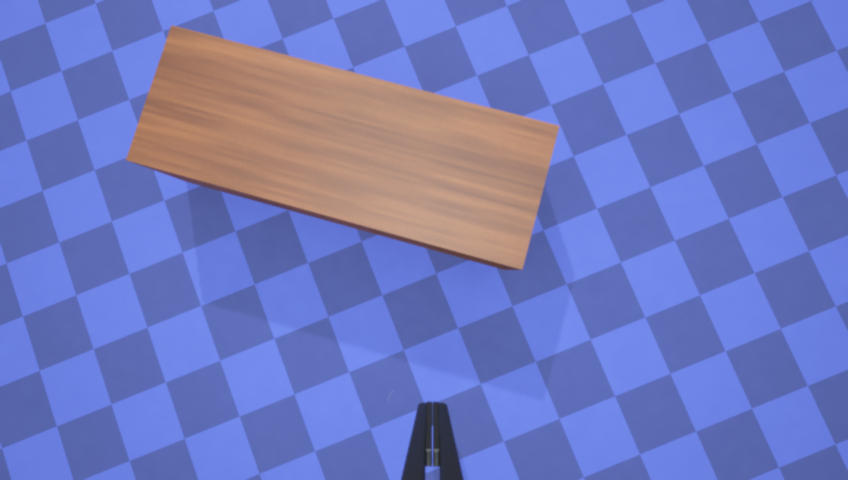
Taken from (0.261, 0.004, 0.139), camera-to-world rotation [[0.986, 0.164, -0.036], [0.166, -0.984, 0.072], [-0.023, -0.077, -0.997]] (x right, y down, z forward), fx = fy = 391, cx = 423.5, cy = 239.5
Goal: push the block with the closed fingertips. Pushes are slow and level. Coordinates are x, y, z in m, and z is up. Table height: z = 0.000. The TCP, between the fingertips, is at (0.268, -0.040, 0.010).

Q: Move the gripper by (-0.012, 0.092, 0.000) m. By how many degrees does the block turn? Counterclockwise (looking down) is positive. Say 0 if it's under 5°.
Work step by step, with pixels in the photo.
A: The push goes from (432, 408) to (441, 126).
In the photo, it goes mostly up.
The center of mass is at (350, 157). Projected to the push's height, it's at (353, 160).
The push's line passes right of the center of mass.
Pushing up, right of the center of mass, turns it counterclockwise.
Answer: 34
